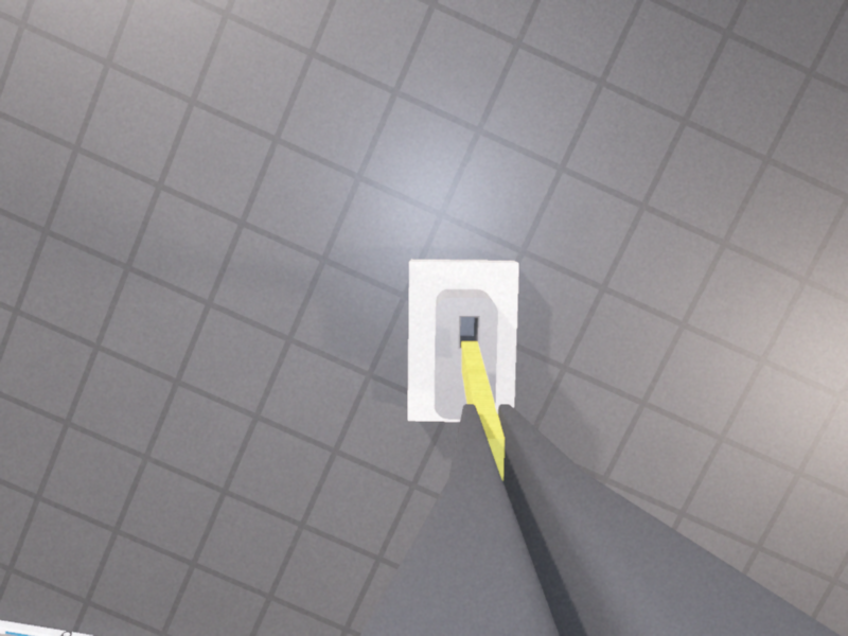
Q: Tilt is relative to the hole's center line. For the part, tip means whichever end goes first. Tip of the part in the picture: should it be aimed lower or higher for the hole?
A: lower

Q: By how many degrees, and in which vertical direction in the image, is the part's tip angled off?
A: 5.9° up

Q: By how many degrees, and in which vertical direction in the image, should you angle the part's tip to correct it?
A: 5.9° down

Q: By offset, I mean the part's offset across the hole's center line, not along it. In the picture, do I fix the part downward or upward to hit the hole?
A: Fix it upward in the picture.
